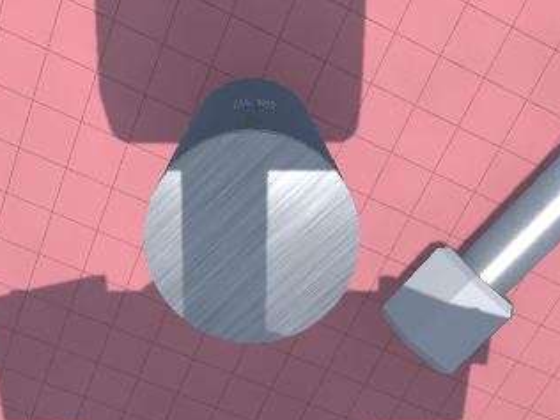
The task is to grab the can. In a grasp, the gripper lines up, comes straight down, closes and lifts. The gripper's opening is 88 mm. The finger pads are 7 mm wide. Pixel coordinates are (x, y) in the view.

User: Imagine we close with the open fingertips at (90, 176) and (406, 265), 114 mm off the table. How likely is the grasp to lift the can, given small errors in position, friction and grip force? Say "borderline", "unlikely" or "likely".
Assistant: likely
